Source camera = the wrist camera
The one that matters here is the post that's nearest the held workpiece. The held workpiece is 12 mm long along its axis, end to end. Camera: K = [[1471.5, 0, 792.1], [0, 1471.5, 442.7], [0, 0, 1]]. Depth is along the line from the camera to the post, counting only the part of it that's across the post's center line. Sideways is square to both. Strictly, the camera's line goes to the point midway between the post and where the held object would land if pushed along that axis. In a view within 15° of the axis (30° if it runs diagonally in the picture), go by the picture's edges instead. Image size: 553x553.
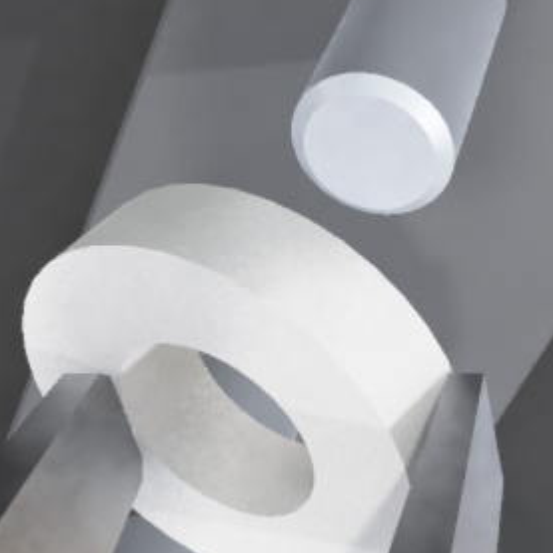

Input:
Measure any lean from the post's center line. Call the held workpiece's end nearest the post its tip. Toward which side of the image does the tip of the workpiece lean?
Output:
Right
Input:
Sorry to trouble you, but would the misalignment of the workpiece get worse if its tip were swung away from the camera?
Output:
No
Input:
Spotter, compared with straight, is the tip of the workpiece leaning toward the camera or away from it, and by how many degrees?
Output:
Toward the camera, 10°
